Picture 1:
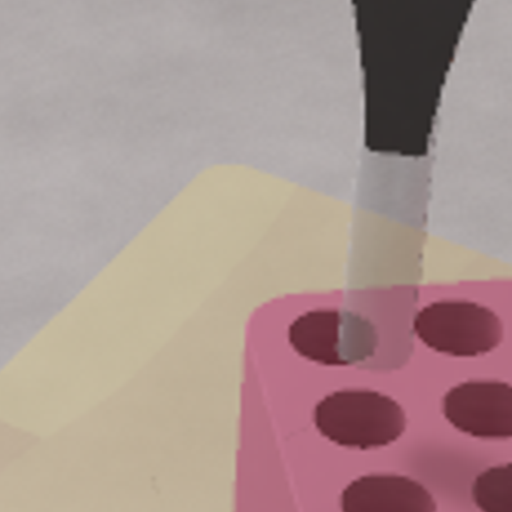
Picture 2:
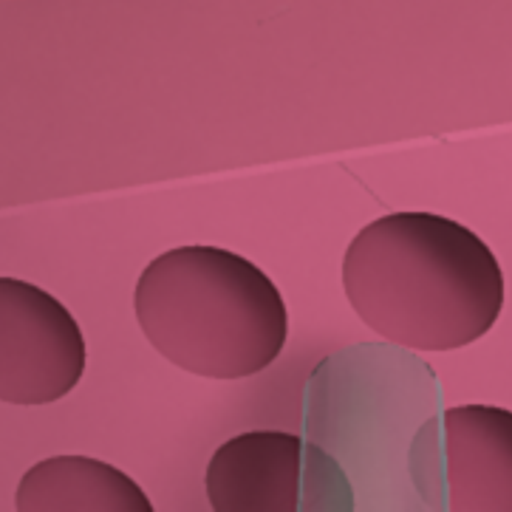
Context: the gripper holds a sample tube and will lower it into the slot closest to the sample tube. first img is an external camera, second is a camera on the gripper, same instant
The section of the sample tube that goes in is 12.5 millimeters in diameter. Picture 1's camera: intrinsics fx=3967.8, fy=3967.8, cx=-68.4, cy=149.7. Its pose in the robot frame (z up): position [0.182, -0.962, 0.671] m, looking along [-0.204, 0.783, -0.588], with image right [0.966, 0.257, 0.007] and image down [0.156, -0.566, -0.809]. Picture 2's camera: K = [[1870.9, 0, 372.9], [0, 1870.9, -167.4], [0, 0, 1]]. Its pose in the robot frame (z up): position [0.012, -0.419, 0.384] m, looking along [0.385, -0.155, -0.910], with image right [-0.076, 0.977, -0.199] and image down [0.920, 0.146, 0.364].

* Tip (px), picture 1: (373, 355)
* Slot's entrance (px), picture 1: (359, 418)
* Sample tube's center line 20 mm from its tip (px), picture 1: (385, 249)
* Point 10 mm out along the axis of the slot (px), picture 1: (364, 373)
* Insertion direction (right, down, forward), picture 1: [-0.01, 0.81, 0.59]
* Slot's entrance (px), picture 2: (422, 282)
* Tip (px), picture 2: (373, 392)
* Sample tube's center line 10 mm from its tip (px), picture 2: (373, 470)
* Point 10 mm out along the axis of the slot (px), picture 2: (403, 345)
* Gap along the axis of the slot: 0.015 m
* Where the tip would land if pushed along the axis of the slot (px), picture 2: (404, 292)
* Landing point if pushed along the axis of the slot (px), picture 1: (367, 425)
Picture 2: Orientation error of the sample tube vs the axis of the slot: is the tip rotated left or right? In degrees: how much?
11° left
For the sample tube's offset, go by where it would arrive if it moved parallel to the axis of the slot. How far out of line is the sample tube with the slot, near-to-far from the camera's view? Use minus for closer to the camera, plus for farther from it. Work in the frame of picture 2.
+2 mm
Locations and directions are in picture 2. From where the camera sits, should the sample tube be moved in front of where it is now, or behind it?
in front
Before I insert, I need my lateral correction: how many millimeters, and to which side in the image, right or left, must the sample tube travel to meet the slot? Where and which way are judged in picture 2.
1 mm, right
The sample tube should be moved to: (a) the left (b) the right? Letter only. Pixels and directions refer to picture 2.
b
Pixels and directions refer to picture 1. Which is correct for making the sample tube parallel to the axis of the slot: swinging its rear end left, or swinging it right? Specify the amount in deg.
1° left
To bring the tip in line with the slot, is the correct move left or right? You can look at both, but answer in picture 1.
Left
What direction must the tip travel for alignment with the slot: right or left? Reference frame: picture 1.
Left
